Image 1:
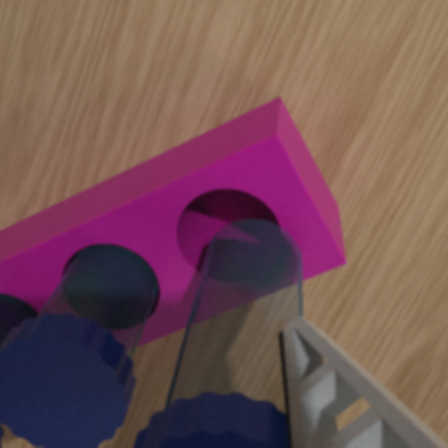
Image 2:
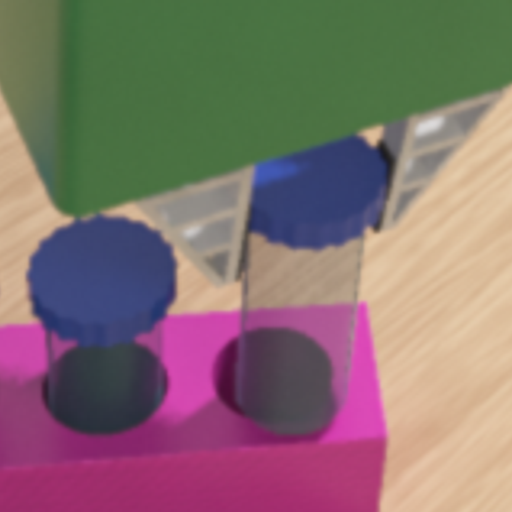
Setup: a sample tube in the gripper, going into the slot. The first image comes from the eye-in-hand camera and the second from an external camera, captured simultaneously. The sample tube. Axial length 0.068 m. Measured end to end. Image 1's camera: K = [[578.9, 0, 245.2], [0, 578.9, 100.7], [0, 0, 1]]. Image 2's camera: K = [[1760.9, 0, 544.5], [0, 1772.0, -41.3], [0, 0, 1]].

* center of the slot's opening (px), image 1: [228, 236]
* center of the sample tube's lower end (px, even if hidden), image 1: [254, 260]
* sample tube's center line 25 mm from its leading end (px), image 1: [246, 323]
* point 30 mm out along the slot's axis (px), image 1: [212, 311]
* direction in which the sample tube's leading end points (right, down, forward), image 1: [0.08, -0.28, 0.96]
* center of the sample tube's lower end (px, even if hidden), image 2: [291, 392]
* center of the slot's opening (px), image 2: [272, 373]
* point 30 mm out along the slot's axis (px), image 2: [278, 282]
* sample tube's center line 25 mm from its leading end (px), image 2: [298, 315]
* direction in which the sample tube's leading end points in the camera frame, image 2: [-0.14, 0.80, 0.58]
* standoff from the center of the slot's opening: 2.2 mm
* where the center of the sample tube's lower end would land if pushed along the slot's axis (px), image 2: [291, 399]
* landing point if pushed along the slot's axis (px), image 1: [254, 255]
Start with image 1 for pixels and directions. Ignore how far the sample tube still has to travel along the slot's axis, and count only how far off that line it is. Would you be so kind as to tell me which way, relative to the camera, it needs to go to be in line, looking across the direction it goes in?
Toward the camera
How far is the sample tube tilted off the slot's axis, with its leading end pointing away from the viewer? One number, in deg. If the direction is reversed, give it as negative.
1
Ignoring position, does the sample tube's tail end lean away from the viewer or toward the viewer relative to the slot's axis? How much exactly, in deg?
toward, 1 degree
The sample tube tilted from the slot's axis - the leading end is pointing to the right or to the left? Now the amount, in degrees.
0 degrees
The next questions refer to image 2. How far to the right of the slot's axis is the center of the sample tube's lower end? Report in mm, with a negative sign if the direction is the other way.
4.5
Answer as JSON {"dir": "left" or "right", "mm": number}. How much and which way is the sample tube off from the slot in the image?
{"dir": "right", "mm": 4.5}
